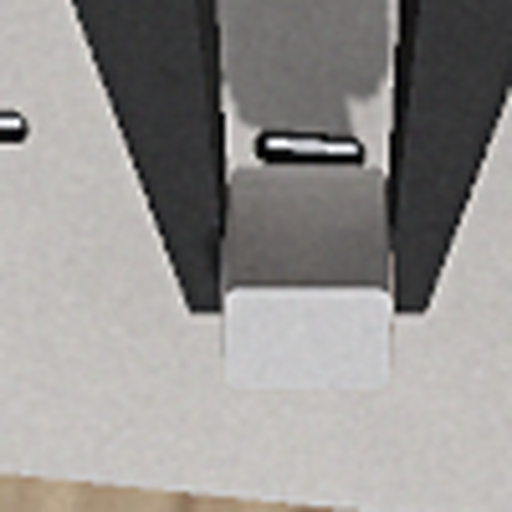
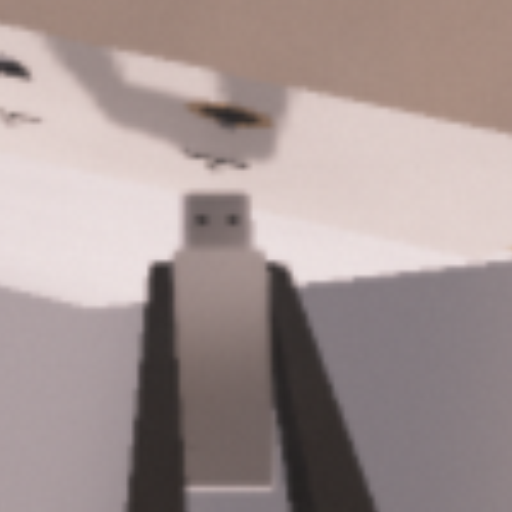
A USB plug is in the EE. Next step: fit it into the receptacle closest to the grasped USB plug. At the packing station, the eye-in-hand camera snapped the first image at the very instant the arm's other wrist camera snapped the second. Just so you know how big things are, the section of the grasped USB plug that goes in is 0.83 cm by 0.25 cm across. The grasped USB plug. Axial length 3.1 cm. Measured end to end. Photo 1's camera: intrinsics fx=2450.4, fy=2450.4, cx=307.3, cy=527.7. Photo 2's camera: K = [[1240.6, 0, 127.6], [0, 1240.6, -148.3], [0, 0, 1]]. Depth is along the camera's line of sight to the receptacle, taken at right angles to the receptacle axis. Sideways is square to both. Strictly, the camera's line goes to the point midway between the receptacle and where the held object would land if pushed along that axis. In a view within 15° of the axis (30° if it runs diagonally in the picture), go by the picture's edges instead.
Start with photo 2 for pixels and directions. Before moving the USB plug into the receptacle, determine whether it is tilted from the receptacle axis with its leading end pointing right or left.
Left

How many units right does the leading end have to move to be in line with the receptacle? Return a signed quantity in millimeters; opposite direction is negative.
-0.7

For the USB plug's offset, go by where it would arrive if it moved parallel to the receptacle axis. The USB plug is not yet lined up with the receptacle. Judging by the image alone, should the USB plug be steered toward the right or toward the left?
Toward the left

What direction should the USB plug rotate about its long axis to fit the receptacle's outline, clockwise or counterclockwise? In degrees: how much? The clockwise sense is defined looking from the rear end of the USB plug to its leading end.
0°

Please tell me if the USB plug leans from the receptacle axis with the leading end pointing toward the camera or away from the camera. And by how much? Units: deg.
Away, 6°

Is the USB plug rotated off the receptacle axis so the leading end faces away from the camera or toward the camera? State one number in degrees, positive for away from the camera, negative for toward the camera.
6

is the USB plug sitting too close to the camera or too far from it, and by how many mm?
too far from the camera, 0.7 mm

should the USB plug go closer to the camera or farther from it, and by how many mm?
closer to the camera, 0.7 mm

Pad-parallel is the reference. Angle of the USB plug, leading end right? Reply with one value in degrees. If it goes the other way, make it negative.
0
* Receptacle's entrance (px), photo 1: [309, 150]
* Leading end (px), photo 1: [307, 179]
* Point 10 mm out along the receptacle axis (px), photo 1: [278, 205]
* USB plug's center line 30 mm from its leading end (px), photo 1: [307, 333]
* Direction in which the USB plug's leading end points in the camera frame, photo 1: [0.00, -0.44, 0.90]
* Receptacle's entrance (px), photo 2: [216, 160]
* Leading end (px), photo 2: [215, 193]
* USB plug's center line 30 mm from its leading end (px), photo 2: [225, 477]
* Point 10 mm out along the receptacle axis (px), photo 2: [199, 246]
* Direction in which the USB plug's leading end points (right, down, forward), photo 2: [0.00, -0.87, 0.49]
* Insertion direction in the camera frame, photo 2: [0.22, -0.89, 0.39]
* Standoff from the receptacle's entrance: 3.7 mm
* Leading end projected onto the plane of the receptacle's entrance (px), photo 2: [221, 162]
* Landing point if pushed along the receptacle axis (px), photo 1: [318, 159]
